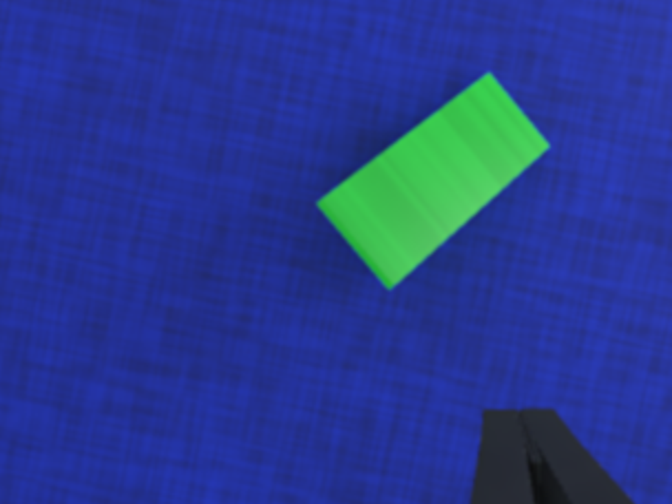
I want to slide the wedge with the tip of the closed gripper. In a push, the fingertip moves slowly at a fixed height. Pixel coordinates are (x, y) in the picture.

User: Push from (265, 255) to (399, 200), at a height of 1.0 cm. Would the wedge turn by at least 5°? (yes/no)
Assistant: no
